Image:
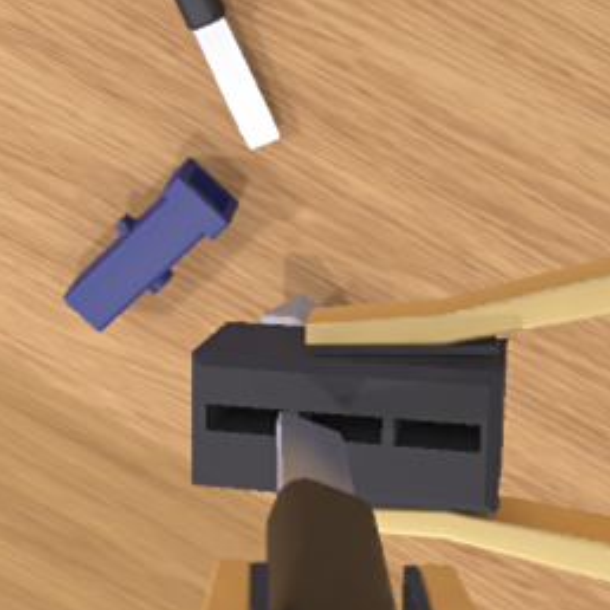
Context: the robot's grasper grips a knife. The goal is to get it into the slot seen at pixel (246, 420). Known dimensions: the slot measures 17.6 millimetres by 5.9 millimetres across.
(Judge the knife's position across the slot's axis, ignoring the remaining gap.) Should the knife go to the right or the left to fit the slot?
It should go to the left.

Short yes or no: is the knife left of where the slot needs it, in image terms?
No

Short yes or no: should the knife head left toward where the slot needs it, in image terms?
Yes

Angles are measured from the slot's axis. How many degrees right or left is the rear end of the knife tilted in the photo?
11.9° right.

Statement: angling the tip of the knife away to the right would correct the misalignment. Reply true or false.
true

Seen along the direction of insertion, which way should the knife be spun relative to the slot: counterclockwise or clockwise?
It should be spun counterclockwise.

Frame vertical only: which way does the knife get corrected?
Toward the bottom
